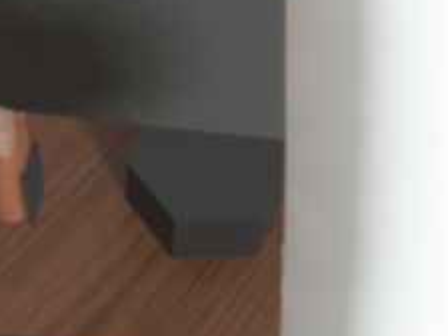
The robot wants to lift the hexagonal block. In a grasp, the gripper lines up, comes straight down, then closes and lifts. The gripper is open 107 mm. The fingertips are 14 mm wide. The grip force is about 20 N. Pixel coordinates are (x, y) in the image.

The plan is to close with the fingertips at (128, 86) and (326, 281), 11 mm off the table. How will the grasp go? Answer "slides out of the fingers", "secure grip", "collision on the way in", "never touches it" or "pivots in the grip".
secure grip
